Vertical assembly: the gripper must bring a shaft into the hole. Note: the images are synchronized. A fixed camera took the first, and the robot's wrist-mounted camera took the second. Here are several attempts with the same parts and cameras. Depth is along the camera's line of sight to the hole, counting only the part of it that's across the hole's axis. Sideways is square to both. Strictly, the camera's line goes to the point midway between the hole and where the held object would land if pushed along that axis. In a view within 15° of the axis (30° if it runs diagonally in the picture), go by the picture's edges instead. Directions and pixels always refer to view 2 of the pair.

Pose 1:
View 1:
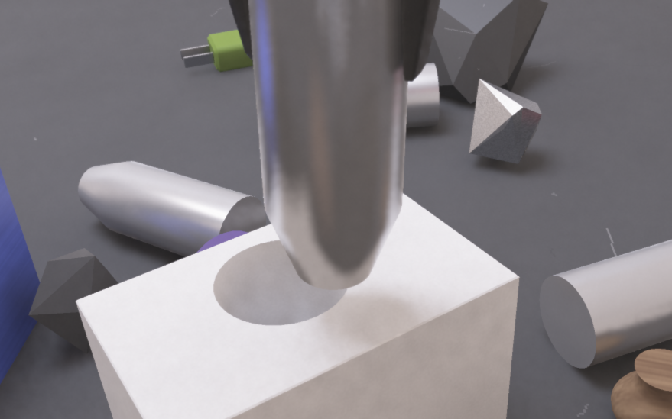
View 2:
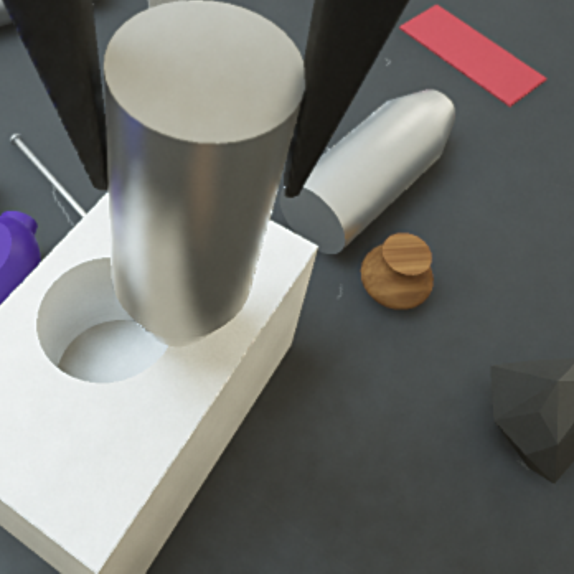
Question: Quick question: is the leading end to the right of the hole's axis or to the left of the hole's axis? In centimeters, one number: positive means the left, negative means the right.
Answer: -1.75
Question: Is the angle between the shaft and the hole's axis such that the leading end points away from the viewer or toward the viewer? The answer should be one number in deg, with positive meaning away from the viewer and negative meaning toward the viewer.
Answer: +1
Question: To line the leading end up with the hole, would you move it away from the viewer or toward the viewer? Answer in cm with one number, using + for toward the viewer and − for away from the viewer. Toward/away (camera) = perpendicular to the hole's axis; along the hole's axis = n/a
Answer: -0.77
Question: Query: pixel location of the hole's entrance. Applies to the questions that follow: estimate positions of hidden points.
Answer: (107, 316)

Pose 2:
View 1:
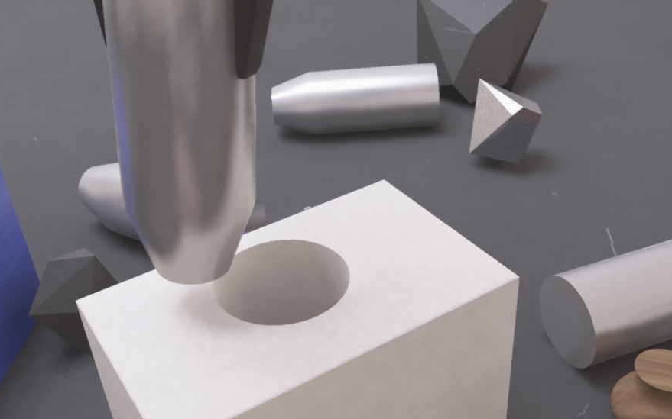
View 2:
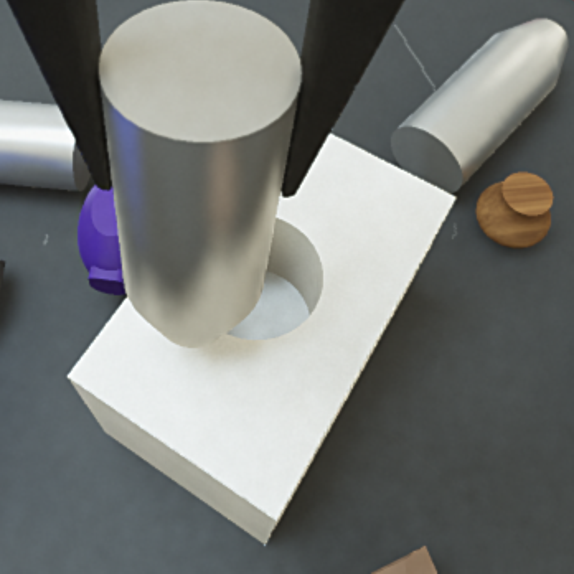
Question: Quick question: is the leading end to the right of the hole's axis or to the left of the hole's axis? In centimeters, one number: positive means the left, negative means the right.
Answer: +1.58
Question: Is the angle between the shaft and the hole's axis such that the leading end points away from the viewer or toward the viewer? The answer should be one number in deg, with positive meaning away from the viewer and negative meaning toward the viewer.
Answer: -7
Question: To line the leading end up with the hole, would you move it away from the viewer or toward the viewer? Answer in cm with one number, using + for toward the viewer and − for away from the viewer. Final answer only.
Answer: -1.46
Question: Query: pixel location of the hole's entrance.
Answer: (255, 274)

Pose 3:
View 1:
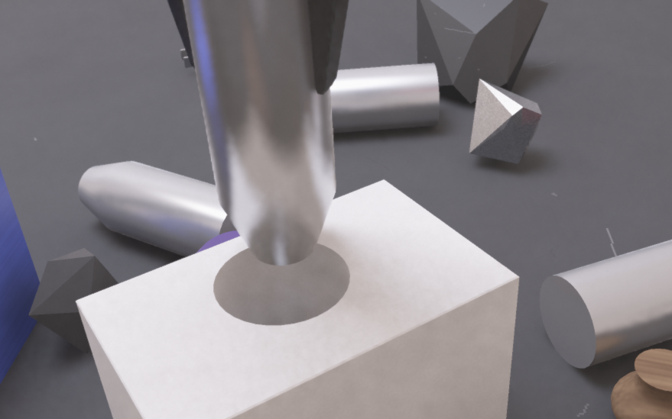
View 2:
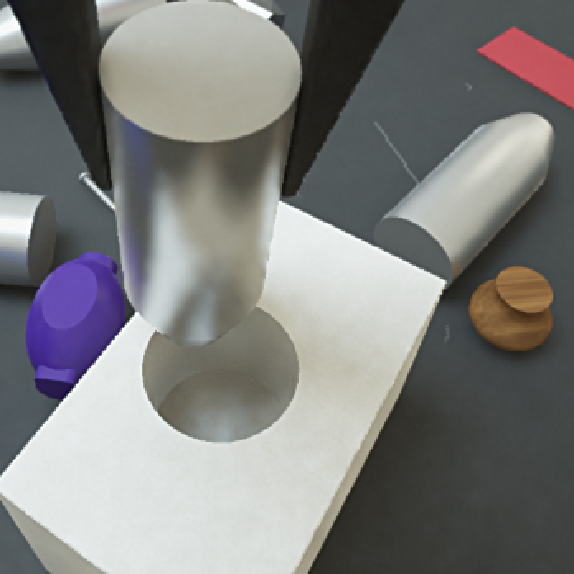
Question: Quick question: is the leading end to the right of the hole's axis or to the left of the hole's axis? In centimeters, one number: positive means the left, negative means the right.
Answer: +0.61
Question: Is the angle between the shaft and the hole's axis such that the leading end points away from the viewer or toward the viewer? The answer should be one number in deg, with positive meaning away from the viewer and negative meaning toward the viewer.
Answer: +4
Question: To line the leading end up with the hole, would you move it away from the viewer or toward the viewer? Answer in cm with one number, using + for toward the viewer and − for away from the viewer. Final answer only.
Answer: +1.37
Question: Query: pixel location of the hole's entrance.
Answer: (220, 365)

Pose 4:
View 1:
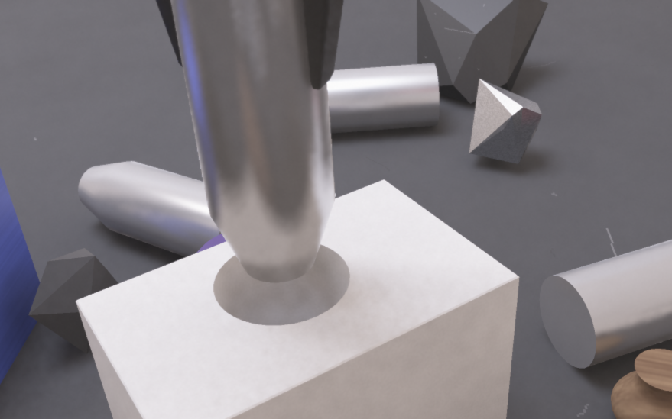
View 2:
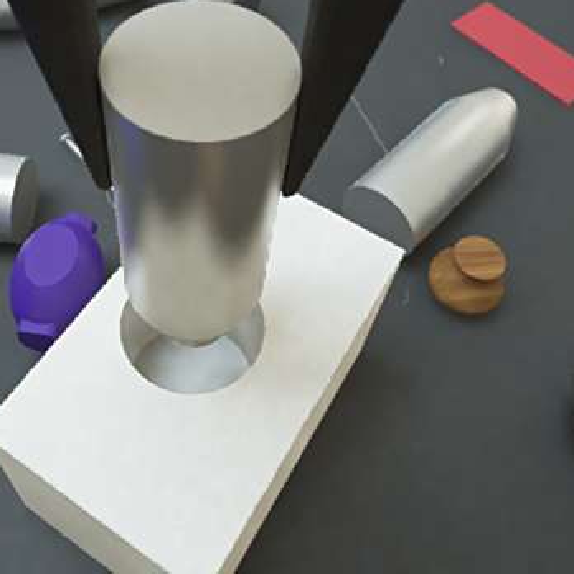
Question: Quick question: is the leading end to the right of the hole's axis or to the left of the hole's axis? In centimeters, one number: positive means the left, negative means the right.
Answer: 0.00
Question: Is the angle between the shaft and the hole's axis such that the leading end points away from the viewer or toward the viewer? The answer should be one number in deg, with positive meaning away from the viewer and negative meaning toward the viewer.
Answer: 0
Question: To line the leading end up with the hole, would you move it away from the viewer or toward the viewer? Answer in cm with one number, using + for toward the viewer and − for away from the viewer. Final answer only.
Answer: 0.00
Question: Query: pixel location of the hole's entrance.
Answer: (192, 324)

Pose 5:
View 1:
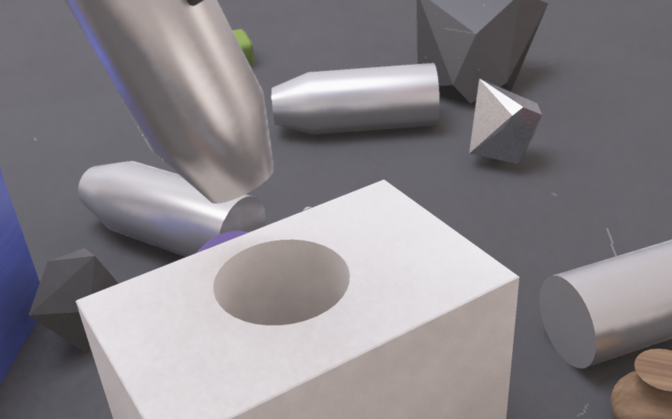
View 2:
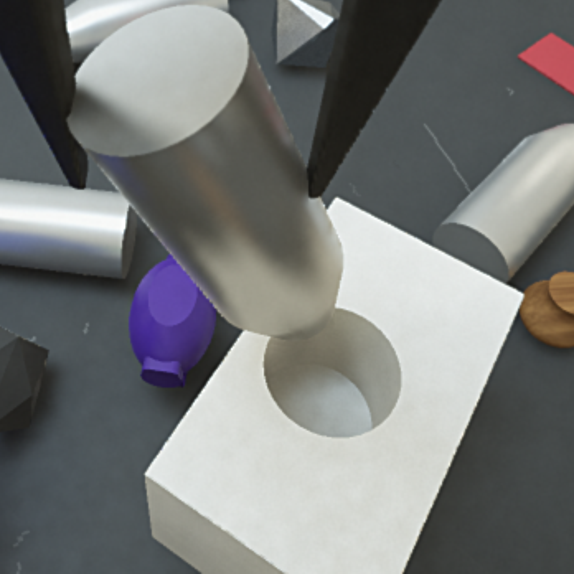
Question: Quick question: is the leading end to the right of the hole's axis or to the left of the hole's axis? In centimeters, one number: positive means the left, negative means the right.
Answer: +1.29
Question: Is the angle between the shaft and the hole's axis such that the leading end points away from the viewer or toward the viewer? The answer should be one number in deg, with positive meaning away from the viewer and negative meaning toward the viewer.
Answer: +9
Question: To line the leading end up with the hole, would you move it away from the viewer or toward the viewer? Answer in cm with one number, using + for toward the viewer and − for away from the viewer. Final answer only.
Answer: +0.08
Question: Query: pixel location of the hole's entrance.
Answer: (332, 368)

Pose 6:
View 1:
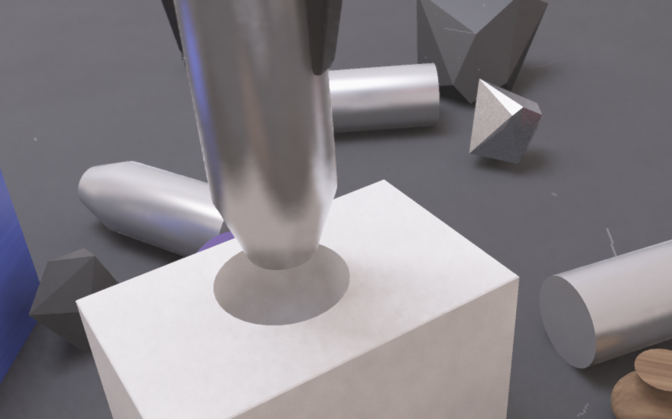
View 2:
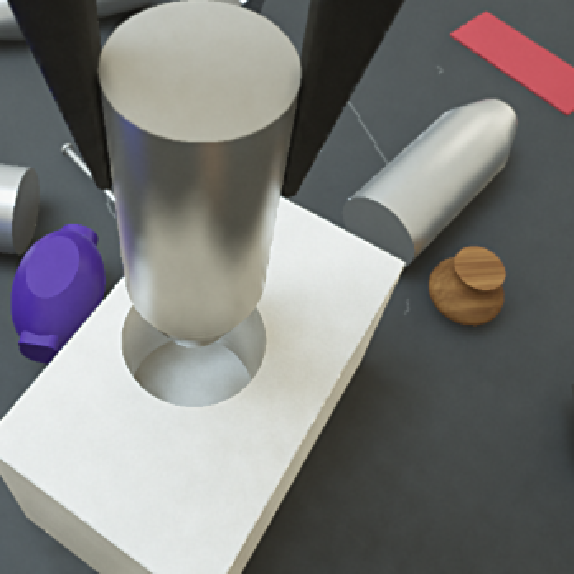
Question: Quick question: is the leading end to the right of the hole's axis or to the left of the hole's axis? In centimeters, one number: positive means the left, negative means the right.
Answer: +0.01
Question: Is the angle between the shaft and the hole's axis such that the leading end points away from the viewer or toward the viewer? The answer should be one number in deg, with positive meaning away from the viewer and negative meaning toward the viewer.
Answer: +1
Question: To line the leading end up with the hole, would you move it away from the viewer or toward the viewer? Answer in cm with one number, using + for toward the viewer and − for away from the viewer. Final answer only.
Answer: +0.22
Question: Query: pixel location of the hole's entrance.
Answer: (193, 336)
